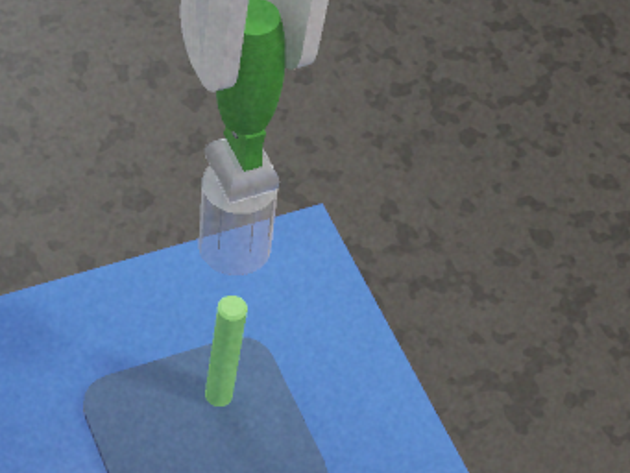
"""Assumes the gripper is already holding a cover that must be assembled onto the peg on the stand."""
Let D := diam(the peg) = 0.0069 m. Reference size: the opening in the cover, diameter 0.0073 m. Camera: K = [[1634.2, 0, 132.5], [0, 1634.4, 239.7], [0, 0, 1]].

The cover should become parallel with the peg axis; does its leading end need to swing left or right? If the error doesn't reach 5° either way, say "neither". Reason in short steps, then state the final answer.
Leading end at [234, 246]
50 mm back along its center line: [247, 92]
If it were straight, that would be at [257, 97]
The difference has a component of 10.2 px left
At about 5.2 px/mm, that's 10.2 / 5.2 = 2.0 mm
Its back end leans asin(2.0 / 50) = 2° that way, so its leading end points right
Answer: neither
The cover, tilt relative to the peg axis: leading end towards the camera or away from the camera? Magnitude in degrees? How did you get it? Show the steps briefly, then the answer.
Leading end at [234, 246]
50 mm back along its center line: [247, 92]
If it were straight, that would be at [257, 97]
The difference has a component of 3.0 px away from the camera
At about 3.94 px/mm, that's 3.0 / 3.94 = 0.8 mm
Its back end leans asin(0.8 / 50) = 1° that way, so its leading end points towards the camera
Answer: towards, 1°
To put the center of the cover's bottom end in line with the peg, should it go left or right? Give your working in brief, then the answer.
Leading end at [234, 246], peg at [232, 306]
Gap along the axis ≈ 22.6 mm
Pushed straight on, it lands at [226, 303]
Its miss has a component of 7.1 px left
Scale that way ≈ 4.39 px/mm
Offset = 7.1 / 4.39 = 1.6 mm
Answer: right
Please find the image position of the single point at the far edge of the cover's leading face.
[239, 218]
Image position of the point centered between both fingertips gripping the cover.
[243, 61]
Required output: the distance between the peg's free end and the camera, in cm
37.4 cm
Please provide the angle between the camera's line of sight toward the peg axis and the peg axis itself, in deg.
34°
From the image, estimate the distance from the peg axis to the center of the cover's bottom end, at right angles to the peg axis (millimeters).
1.7 mm
